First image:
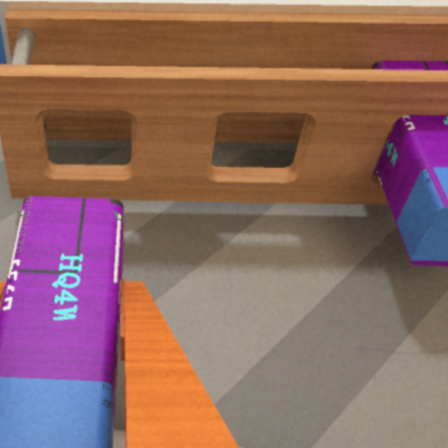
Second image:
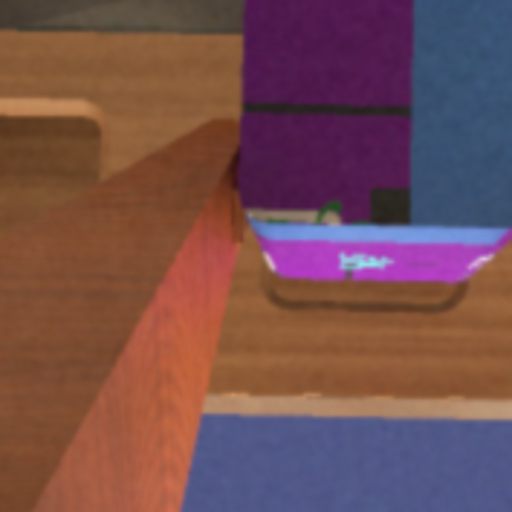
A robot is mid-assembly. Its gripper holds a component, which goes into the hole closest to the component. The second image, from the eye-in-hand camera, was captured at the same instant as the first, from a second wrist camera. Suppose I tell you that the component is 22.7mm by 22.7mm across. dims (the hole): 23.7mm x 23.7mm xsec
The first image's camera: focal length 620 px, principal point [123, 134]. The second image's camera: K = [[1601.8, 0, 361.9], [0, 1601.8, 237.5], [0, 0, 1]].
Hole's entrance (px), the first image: [87, 146]
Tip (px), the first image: [75, 229]
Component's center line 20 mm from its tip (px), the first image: [65, 304]
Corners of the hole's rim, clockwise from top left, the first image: [39, 112], [132, 114], [131, 177], [47, 175]
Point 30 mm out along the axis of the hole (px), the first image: [79, 237]
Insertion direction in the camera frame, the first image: [0.02, -0.69, 0.72]
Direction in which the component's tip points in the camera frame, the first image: [0.04, -0.68, 0.73]
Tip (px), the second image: [374, 175]
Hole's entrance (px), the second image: [365, 207]
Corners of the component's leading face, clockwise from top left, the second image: [272, 70], [479, 75], [477, 282], [267, 277]
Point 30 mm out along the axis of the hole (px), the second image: [363, 172]
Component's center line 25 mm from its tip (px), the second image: [381, 138]
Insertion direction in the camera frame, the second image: [0.01, 0.11, 0.99]
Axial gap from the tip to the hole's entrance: 27.7 mm
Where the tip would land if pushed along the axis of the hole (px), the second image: [374, 208]
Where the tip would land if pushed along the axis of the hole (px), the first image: [83, 146]
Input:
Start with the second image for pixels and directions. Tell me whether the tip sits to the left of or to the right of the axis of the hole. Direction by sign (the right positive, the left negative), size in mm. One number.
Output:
1.1
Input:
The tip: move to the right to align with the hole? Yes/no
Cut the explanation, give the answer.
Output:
No
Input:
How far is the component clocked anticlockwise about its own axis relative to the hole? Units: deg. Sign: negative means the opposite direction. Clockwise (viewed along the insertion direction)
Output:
0
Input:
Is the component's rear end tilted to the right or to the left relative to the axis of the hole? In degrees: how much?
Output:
1 degree right
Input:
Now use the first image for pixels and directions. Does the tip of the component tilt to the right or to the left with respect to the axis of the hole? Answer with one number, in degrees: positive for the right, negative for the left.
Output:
1
